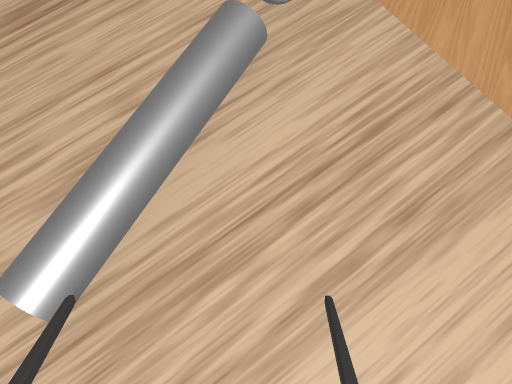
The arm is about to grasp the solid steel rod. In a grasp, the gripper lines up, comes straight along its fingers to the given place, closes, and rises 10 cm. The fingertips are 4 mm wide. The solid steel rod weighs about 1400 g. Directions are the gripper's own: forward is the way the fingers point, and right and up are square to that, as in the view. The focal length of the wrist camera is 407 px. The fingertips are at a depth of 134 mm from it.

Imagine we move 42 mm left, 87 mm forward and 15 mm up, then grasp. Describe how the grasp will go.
It slips out as the fingers close.

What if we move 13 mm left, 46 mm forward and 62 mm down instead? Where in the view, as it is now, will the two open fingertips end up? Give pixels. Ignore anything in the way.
(111, 327) and (275, 327)

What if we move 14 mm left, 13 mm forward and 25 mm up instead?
(31, 214) and (282, 214)

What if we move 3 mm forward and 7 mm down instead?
(83, 307) and (321, 308)

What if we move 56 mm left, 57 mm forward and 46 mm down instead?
(27, 287) and (189, 287)

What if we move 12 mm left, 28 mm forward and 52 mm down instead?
(98, 342) and (280, 343)

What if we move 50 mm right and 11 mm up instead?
(224, 271) and (485, 272)

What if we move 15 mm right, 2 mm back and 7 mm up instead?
(114, 287) and (375, 287)

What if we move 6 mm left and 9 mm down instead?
(63, 318) and (305, 319)
